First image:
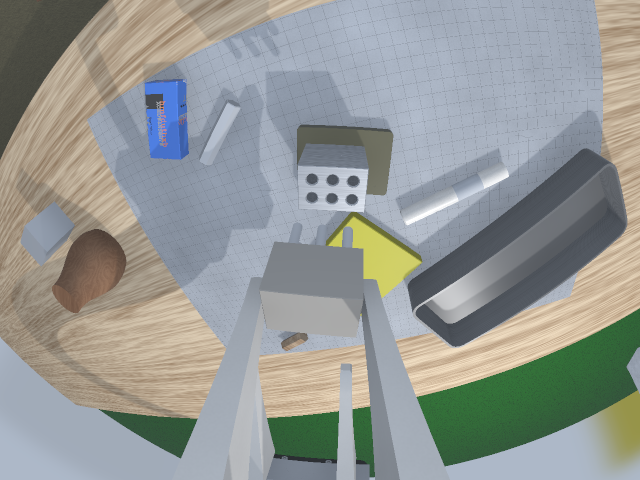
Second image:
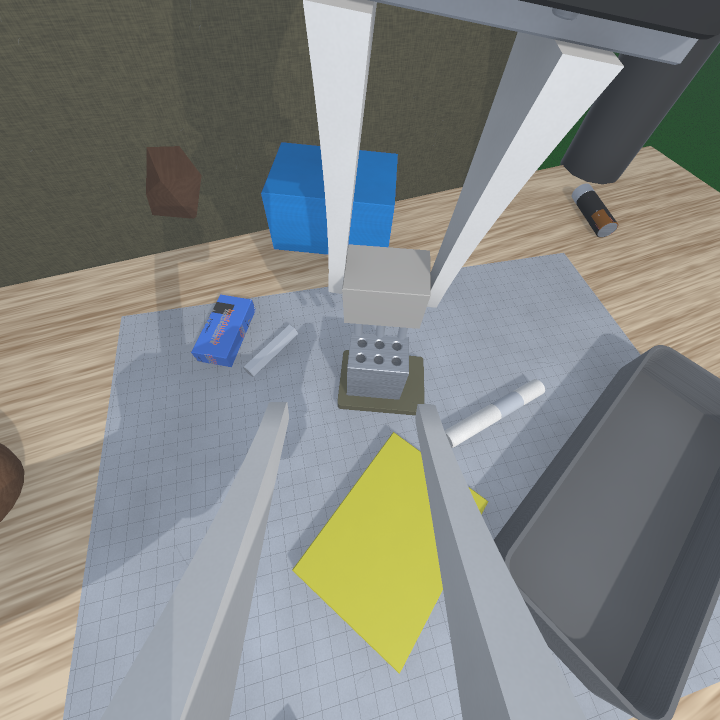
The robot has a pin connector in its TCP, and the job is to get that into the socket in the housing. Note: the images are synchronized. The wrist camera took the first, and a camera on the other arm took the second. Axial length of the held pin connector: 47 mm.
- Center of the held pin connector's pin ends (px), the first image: [322, 238]
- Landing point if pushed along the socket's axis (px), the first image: [326, 200]
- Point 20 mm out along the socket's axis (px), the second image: [382, 335]
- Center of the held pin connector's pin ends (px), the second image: [380, 324]

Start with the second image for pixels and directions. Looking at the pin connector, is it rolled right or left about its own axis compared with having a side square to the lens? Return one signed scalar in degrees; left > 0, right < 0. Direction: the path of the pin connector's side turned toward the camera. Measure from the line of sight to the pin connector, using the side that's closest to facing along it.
-3
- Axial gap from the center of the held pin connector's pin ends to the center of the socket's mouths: 40.4 mm
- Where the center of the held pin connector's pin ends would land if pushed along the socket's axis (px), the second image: [374, 360]
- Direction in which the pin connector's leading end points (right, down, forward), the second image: [-0.01, 0.42, 0.91]

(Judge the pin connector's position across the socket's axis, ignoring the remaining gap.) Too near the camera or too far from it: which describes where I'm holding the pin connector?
Too near the camera.

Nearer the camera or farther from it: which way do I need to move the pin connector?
Farther from it.

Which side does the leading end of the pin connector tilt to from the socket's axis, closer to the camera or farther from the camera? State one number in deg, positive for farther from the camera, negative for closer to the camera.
5
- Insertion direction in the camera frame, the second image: [-0.05, 0.50, 0.86]
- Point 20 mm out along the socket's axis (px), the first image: [330, 205]
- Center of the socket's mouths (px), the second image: [379, 351]

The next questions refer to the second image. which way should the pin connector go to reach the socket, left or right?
right

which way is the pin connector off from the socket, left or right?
left
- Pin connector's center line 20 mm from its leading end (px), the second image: [383, 304]
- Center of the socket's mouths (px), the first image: [332, 189]

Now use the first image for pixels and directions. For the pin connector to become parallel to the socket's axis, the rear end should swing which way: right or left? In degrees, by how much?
1 deg right
